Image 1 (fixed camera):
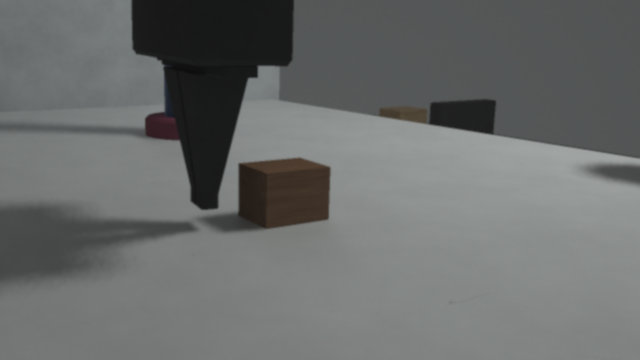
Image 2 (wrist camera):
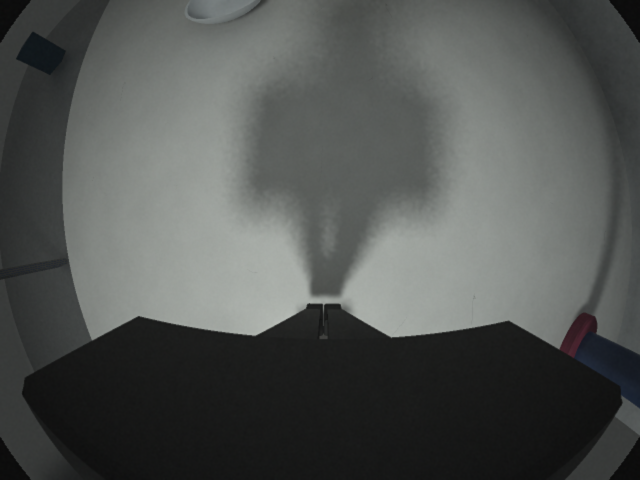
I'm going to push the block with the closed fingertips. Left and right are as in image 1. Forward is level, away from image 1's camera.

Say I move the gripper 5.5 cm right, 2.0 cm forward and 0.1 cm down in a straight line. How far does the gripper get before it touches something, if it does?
About 2.1 cm
